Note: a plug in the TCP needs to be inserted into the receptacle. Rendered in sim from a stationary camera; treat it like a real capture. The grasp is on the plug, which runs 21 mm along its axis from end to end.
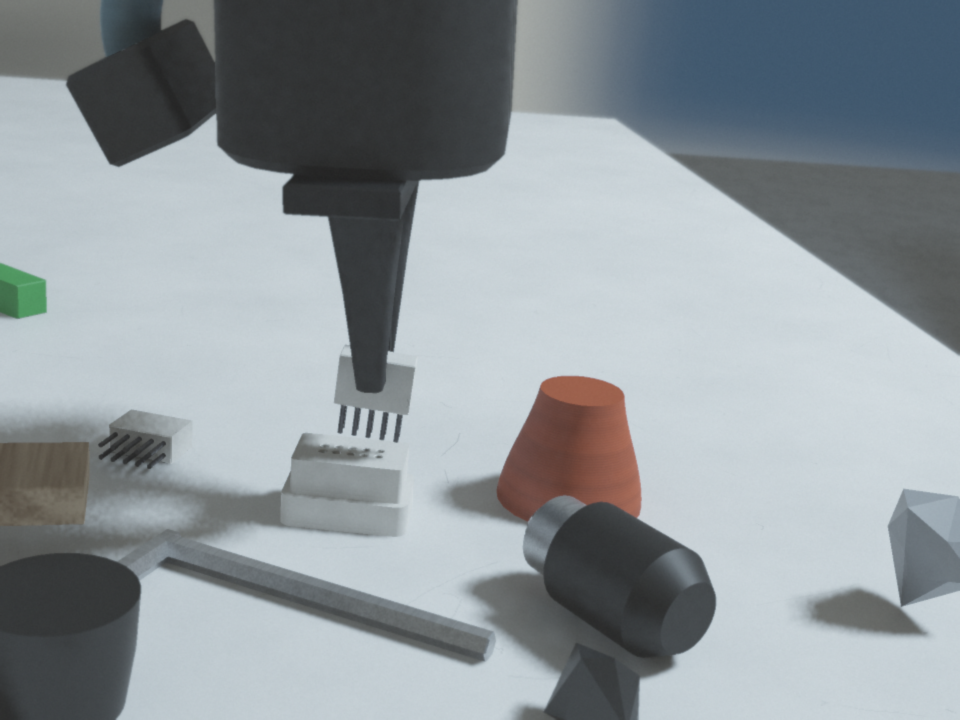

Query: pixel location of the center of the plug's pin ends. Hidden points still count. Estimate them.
(368, 434)
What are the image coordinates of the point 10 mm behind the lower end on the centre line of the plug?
(373, 397)
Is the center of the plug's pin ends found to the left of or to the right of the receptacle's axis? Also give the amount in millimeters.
4.0 mm right
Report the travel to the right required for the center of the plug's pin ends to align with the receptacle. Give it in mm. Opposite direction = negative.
-4.0
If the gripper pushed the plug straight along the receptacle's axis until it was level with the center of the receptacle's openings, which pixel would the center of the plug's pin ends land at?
(367, 452)
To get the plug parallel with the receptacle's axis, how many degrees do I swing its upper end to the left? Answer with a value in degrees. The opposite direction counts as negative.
4
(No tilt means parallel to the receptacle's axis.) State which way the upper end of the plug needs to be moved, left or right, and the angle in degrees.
Left, 4 degrees
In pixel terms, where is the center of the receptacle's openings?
(351, 450)
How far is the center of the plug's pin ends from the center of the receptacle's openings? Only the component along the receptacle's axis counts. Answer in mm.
4.9 mm
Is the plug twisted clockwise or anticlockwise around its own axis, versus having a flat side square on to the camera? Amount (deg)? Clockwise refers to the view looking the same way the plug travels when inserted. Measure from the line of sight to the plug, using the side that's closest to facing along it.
4° clockwise
